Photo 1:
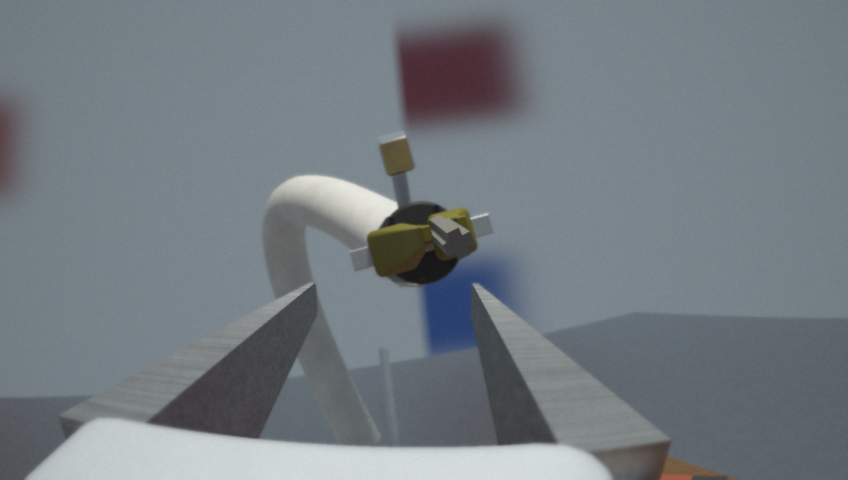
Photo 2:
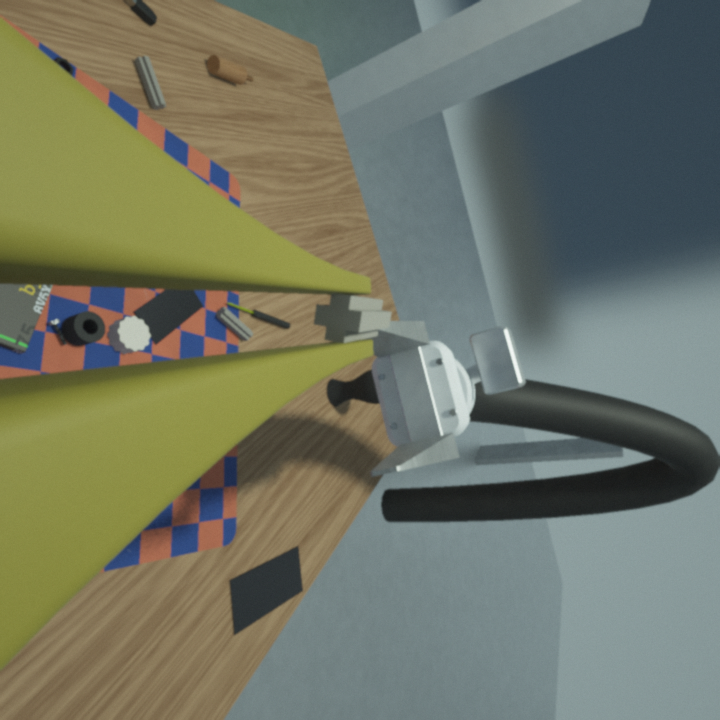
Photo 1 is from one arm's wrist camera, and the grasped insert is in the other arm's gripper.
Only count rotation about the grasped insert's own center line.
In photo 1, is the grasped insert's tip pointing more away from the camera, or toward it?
toward
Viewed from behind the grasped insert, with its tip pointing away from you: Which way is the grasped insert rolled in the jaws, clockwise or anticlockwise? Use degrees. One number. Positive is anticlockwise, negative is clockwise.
-11.3
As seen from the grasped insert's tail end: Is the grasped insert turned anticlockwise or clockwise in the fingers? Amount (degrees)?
clockwise, 11.3°
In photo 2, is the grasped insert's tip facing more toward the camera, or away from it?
away
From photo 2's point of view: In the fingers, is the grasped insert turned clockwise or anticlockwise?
clockwise
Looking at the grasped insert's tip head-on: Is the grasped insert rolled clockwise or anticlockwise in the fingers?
anticlockwise
